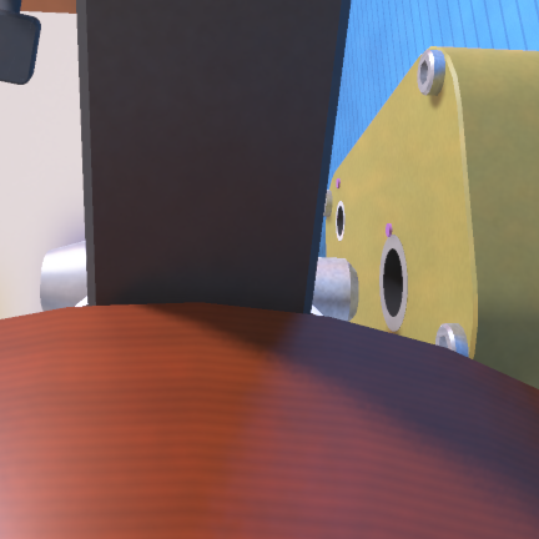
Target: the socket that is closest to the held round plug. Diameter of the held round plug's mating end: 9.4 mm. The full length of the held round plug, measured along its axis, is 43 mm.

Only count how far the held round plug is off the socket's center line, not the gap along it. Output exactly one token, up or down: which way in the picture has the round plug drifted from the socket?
down
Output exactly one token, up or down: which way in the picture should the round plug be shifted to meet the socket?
up
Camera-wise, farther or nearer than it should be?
Nearer
